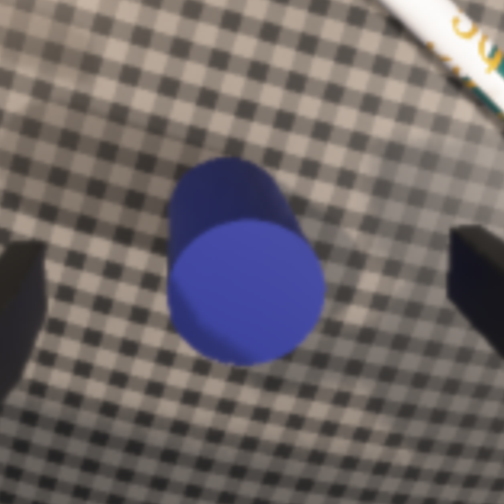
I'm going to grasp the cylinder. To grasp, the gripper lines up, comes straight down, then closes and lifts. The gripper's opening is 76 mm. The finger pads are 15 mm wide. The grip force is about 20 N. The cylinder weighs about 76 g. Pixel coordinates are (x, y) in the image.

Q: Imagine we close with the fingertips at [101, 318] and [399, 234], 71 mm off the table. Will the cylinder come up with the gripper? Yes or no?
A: Yes
